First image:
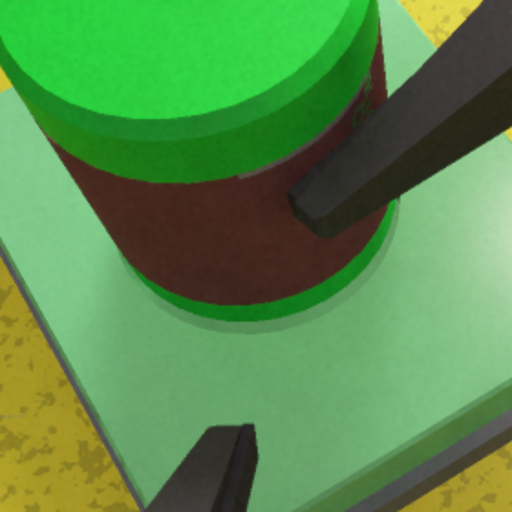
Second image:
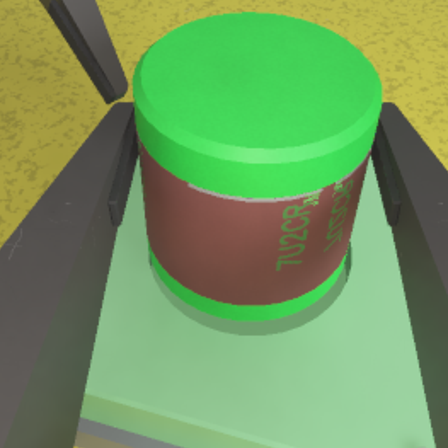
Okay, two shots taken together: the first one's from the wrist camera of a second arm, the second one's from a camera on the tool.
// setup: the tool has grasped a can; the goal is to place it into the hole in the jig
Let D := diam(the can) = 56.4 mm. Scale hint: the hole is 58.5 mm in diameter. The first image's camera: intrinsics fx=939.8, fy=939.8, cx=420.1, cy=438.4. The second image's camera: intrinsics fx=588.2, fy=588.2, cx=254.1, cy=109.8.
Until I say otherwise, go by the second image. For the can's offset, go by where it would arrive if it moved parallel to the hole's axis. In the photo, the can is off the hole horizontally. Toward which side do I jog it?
The right side

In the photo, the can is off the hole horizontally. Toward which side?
The left side

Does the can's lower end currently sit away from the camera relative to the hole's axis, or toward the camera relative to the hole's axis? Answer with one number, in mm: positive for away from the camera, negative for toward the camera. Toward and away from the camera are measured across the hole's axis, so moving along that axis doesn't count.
0.1

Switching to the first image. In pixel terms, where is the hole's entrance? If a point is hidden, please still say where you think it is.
(256, 203)

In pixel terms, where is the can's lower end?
(256, 199)

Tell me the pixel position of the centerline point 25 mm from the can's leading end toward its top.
(228, 118)

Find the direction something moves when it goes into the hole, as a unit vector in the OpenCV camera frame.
[0.03, 0.33, 0.94]

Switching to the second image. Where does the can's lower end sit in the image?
(247, 236)

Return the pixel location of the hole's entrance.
(250, 242)

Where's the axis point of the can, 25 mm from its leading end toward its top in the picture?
(251, 174)

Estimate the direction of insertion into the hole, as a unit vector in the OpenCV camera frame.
[-0.04, 0.78, 0.63]

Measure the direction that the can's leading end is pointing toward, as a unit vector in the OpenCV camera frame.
[-0.05, 0.78, 0.63]

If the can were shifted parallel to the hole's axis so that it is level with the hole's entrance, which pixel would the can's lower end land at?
(247, 242)

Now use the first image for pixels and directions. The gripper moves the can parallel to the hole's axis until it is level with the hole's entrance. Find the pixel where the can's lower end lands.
(259, 206)
